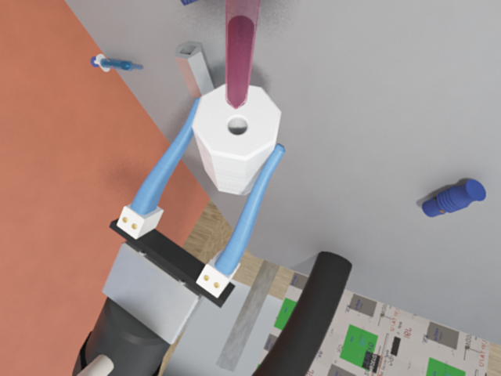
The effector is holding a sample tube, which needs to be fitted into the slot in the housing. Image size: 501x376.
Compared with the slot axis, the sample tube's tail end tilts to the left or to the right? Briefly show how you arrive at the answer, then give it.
Tip at (235, 107)
50 mm back along its center line: (240, 36)
If it were straight, that would be at (233, 29)
The difference has a component of 7.0 px to the right
At about 2.87 px/mm, that's 7.0 / 2.87 = 2.4 mm
Its tail end leans asin(2.4 / 50) = 3° that way, so its tip points to the left
Answer: Right
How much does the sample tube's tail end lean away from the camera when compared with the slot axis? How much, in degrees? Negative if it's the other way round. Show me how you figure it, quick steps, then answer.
If it were straight, the sample tube would be seen about 32° from end-on
It's seen about 28° from end-on
Its tail end leans 32 - 28 = 4° nearer to the camera, so its tip points further from the camera
Answer: -4
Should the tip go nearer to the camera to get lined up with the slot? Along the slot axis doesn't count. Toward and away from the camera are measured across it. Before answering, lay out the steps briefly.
Tip at (235, 107), slot at (237, 125)
Gap along the axis ≈ 15.8 mm
Pushed straight in, it lands at (236, 122)
Its miss has a component of 2.3 px further from the camera
Scale that way ≈ 1.64 px/mm
Offset = 2.3 / 1.64 = 1.4 mm
Answer: Yes
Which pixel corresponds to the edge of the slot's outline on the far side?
(237, 116)
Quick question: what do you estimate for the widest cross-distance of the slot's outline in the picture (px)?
20
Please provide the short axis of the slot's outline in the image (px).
18
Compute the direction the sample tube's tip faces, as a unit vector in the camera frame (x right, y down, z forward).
[-0.08, 0.25, 0.97]
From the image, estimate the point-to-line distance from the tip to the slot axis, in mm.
1.6
